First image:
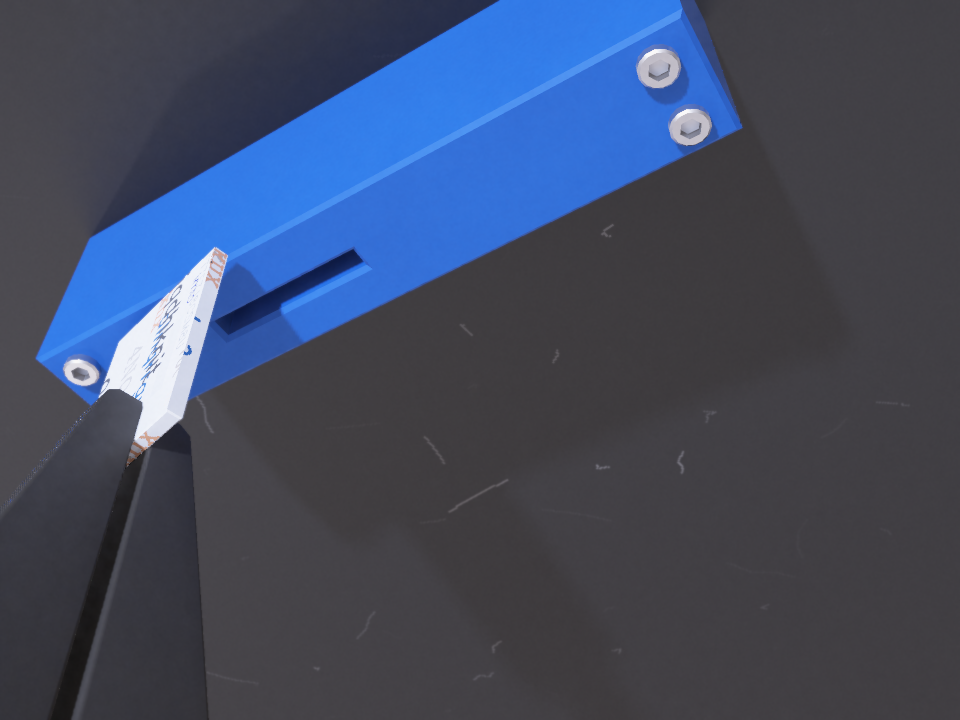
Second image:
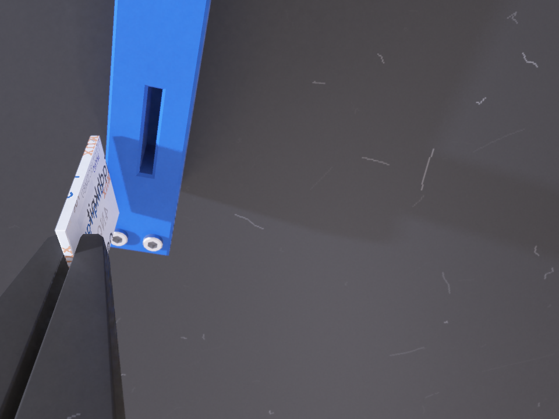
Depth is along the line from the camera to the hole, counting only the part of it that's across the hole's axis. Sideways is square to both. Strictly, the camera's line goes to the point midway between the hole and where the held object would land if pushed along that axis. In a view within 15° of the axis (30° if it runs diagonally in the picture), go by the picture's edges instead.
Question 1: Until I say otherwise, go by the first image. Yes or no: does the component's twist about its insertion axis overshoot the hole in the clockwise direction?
No
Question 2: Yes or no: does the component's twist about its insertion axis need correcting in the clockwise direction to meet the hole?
Yes
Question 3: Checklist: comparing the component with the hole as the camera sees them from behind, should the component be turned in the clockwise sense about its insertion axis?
Yes
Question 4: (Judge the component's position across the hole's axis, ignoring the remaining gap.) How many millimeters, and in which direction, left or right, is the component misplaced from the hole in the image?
15.5 mm, left
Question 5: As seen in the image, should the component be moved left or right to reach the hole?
Right
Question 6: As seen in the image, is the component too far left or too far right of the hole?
Too far left
